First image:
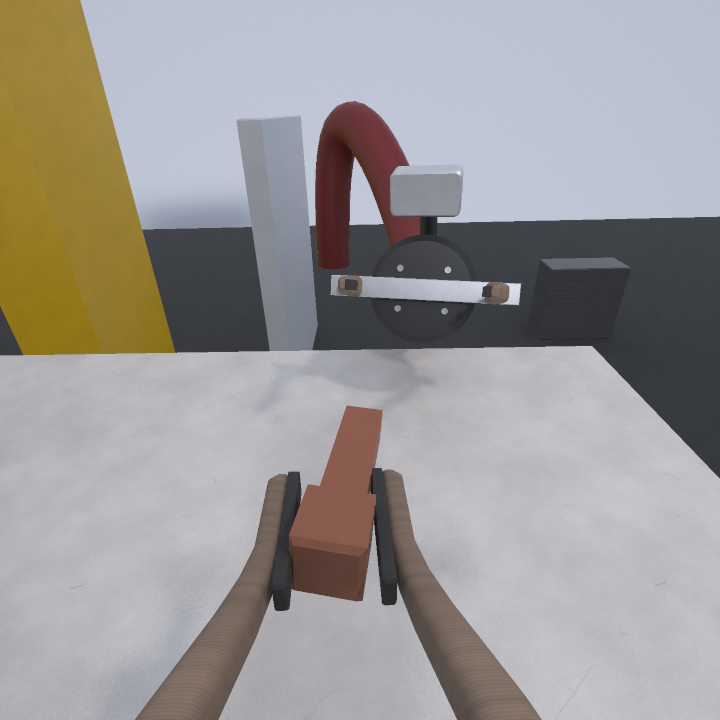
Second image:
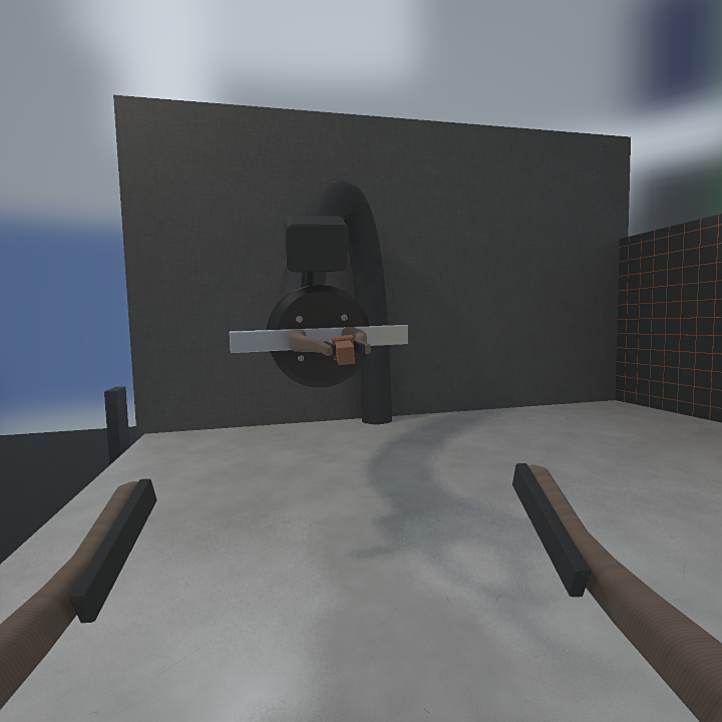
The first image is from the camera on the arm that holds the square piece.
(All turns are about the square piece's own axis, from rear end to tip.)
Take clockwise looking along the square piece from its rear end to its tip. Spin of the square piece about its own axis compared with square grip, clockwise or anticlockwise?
clockwise
